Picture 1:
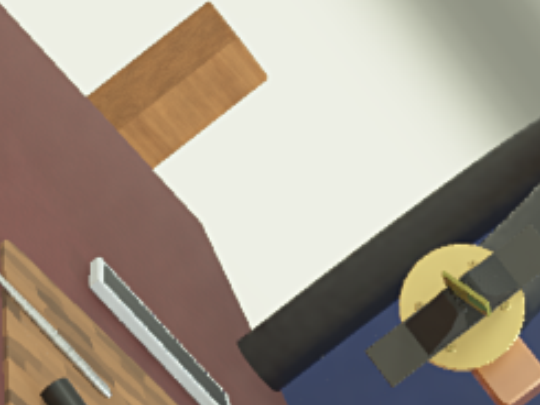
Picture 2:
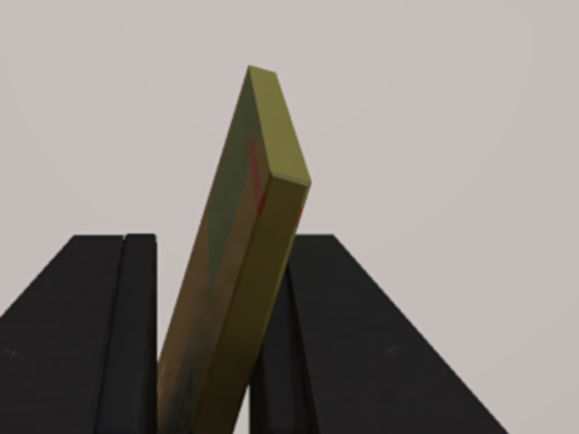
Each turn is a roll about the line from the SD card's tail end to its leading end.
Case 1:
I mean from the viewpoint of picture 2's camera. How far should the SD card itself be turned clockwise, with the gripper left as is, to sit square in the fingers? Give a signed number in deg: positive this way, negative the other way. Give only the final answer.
-16
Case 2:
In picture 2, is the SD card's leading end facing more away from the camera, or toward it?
Away
